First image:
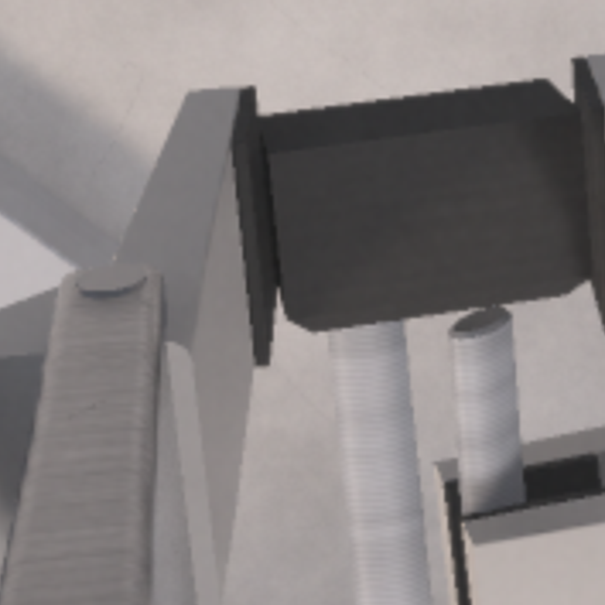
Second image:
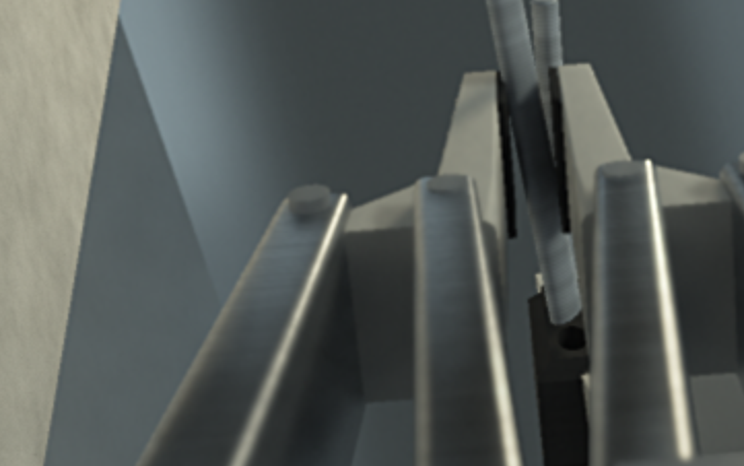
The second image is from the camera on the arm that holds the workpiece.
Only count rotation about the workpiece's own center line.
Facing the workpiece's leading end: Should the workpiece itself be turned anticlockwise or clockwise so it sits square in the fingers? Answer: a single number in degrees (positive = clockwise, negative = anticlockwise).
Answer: 30

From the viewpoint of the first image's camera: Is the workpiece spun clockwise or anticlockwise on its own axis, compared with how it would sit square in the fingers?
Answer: anticlockwise
